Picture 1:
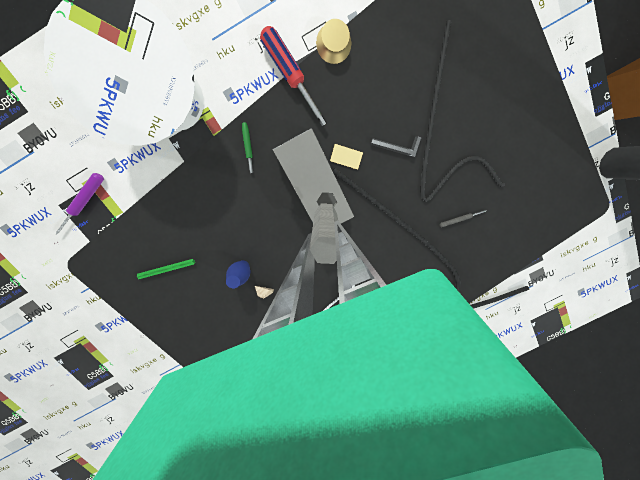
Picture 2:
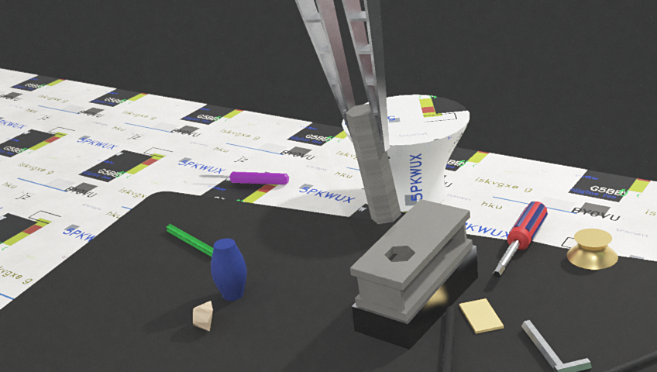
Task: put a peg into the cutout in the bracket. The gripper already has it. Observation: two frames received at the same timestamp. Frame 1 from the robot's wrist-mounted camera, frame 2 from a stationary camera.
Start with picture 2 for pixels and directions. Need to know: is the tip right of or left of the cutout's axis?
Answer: left
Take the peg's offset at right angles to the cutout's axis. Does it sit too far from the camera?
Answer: Yes.
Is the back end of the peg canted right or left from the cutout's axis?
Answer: left
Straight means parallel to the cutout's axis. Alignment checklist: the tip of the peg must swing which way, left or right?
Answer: left
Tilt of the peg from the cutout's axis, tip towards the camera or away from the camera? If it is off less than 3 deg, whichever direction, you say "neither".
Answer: towards
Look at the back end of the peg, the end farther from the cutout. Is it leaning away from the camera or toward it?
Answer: Away
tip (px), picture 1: (325, 213)
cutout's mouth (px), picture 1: (327, 201)
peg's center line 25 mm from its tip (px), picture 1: (326, 221)
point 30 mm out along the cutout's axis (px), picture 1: (330, 208)
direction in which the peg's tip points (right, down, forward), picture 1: [0.00, -0.37, 0.93]
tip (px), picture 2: (386, 216)
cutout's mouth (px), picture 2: (399, 253)
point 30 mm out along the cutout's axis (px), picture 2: (395, 218)
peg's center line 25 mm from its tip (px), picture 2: (378, 185)
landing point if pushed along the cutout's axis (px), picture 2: (391, 253)
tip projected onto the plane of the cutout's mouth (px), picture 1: (322, 206)
